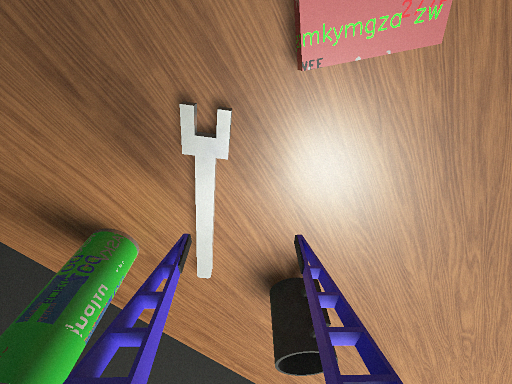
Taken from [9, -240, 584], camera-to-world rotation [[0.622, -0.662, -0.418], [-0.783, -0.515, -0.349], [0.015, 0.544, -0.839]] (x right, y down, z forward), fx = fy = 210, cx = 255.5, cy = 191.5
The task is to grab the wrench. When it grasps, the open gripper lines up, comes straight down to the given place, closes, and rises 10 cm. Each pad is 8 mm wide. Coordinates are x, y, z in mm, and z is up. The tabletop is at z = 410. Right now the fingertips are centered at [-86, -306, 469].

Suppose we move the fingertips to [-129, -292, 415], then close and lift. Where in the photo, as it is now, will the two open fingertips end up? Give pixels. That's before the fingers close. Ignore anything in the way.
[171, 216] and [247, 217]

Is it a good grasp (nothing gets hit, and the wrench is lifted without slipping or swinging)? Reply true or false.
true

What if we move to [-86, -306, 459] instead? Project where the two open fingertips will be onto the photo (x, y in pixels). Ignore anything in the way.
[194, 228] and [292, 229]

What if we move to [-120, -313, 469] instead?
[178, 263] and [272, 264]

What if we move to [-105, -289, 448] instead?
[167, 223] and [260, 224]

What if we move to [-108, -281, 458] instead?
[152, 228] and [250, 229]
